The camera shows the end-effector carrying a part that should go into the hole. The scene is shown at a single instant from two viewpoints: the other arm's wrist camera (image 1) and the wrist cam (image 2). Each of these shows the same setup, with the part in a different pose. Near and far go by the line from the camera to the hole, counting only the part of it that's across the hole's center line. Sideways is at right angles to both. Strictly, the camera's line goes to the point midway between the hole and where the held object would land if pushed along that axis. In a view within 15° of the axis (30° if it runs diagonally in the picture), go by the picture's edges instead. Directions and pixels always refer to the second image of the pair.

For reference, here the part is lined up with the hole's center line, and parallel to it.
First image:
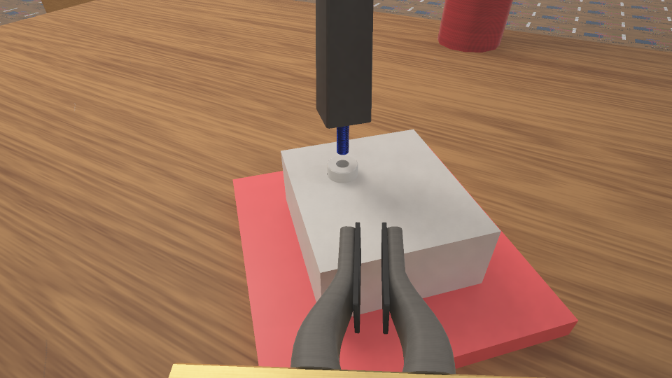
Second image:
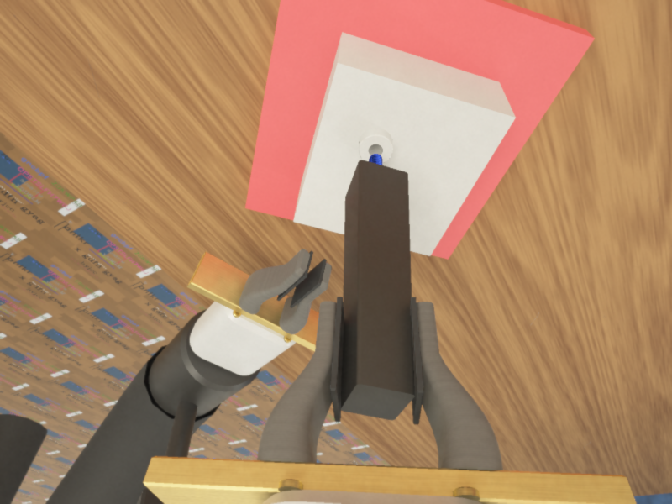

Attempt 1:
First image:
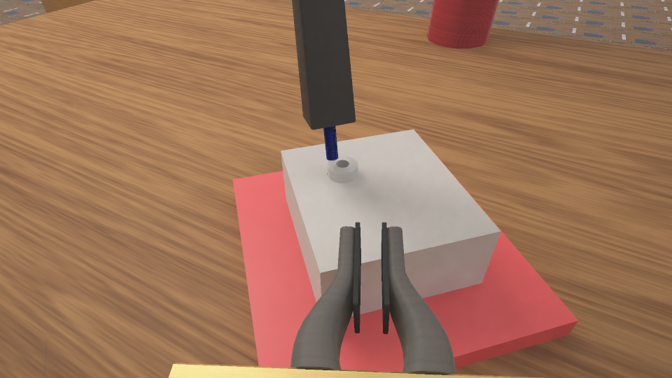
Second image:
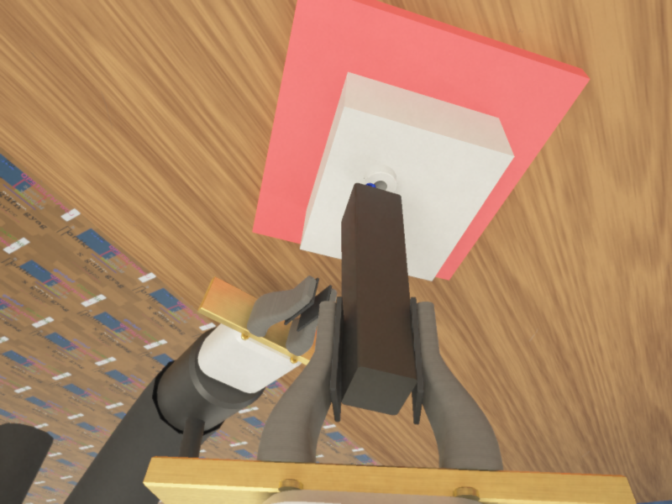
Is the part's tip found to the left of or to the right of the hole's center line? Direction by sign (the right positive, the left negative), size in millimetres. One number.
-5
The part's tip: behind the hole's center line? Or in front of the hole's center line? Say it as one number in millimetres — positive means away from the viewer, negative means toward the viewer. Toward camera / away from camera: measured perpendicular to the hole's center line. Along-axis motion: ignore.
-2
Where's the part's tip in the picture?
(369, 188)

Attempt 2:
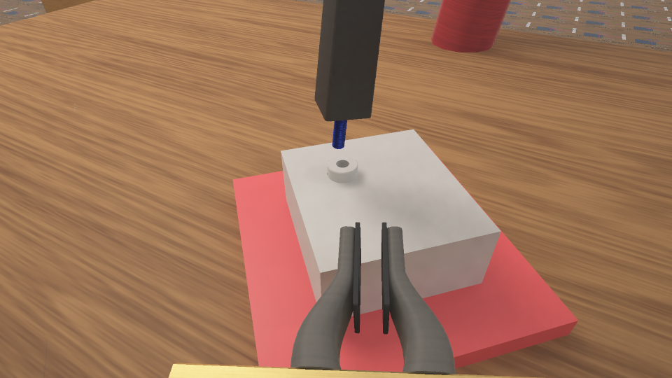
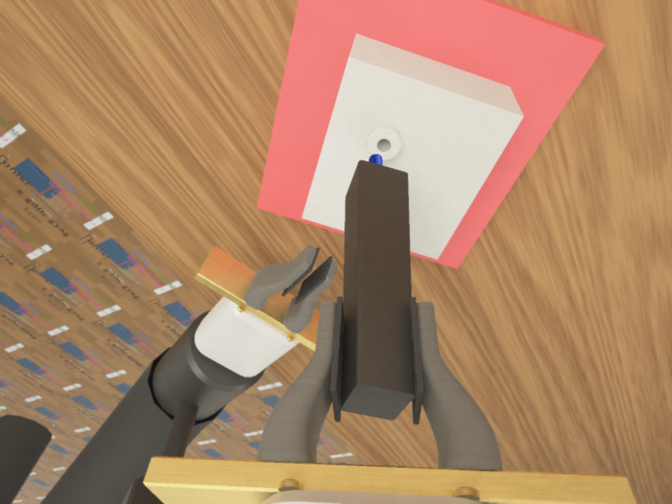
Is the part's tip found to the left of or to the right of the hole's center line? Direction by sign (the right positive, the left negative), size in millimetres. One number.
-3
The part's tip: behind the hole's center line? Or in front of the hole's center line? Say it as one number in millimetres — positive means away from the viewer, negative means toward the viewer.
1
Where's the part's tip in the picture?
(375, 159)

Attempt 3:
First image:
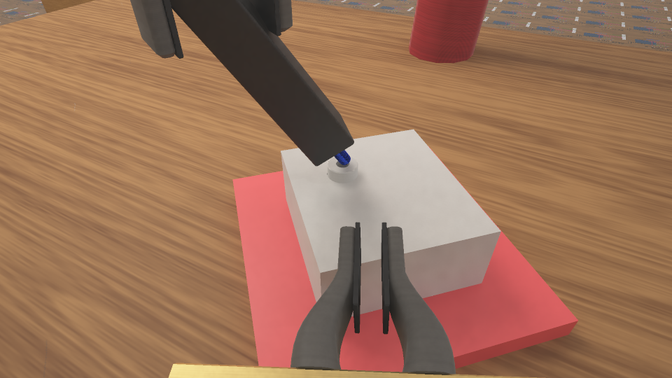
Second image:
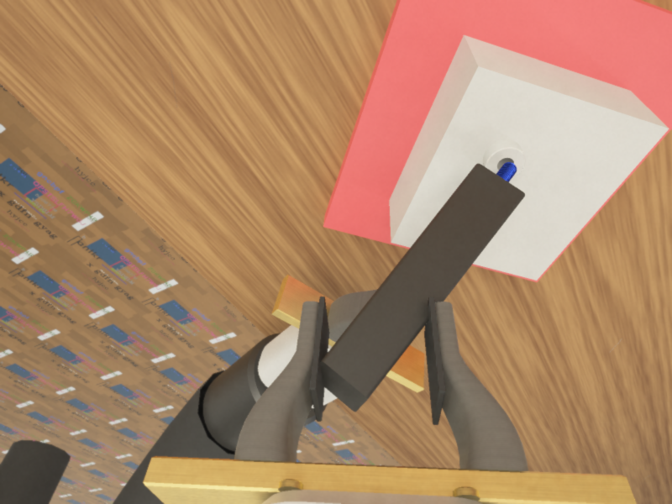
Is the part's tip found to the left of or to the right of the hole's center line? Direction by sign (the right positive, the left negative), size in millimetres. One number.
1
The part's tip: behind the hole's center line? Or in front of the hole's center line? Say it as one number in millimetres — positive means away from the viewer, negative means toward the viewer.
1
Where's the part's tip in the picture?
(509, 168)

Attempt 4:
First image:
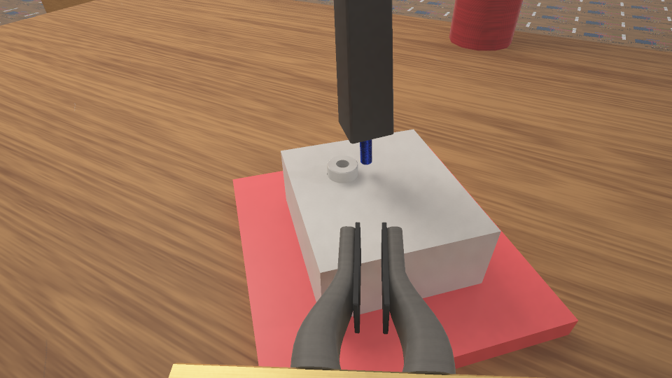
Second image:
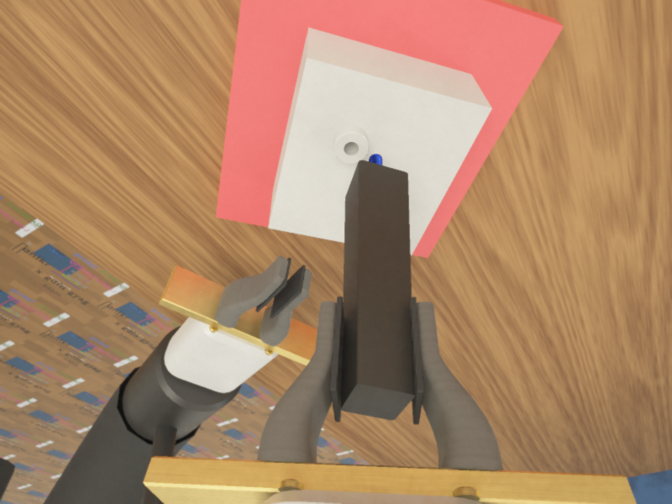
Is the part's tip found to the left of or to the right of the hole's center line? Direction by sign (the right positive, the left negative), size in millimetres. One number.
10
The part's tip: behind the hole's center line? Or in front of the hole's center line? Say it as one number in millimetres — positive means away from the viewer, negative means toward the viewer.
7
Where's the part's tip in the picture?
(375, 159)
